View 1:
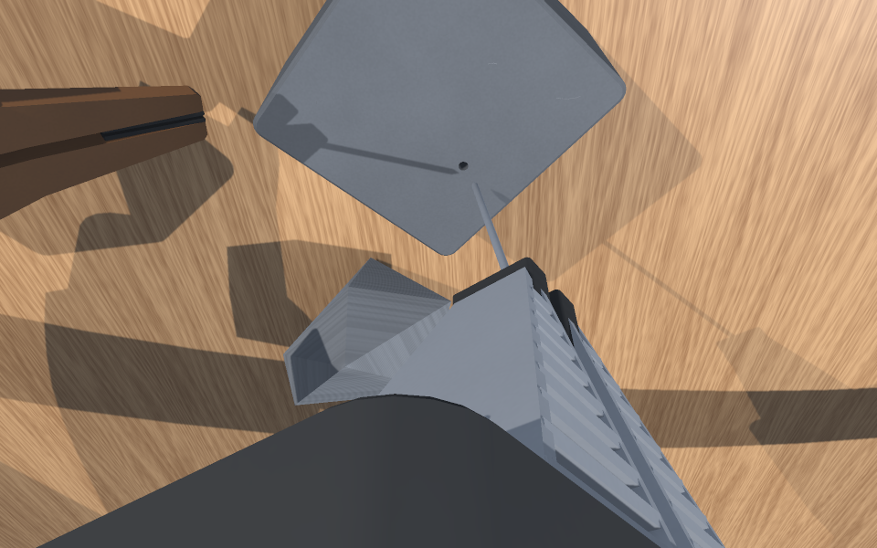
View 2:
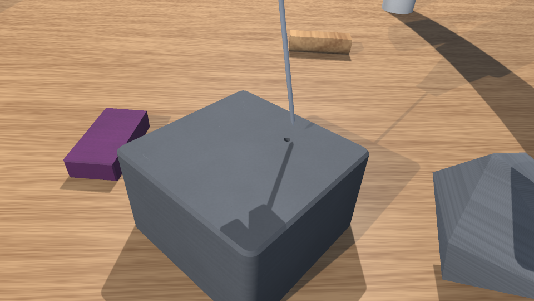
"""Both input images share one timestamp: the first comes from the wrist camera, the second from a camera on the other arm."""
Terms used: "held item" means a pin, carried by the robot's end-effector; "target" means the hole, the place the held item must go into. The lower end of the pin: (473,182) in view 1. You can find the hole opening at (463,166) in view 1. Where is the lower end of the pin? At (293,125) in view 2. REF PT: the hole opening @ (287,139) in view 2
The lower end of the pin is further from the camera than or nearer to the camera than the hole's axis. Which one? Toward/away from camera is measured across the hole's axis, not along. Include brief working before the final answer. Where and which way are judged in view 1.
View 1: tip at (473,182), hole at (463,166)
View 2: tip at (293,125), hole at (287,139)
Let g be the gap along the axis, d the offset away from view 1's camera, and s the offset to the right in view 1
s ≈ 2.6 mm
In view 1 it looks 5.0 mm out along the axis: 0.49 g + 0.87 d - 0.01 s = 5.0
In view 2 it looks 6.2 mm out along the axis: 0.82 g + 0.12 d + 0.56 s = 6.2
Solving: g = 5.4 mm, d = 2.7 mm
Final answer: further

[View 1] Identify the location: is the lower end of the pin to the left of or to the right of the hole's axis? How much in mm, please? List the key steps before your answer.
Tip at (473,182), hole at (463,166)
Gap along the axis ≈ 5.5 mm
Pushed straight in, it lands at (472,172)
Its miss has a component of 8.5 px to the right
Scale that way ≈ 3.32 px/mm
Offset = 8.5 / 3.32 = 2.6 mm
Final answer: 2.6 mm right

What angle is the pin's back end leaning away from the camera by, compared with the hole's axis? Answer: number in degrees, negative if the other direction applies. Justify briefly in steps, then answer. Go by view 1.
If it were straight, the pin would be seen about 31° from end-on
It's seen about 23° from end-on
Its back end leans 31 - 23 = 8° nearer to the camera, so its tip points further from the camera
Final answer: -8
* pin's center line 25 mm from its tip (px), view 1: (486,217)
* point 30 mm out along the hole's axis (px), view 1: (468,223)
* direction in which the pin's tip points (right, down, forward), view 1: [-0.07, -0.50, 0.86]
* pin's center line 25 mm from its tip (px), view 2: (287,71)
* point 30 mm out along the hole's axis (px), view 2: (293,76)
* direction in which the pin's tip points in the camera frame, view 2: [0.12, 0.83, 0.54]
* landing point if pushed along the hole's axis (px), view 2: (292,136)
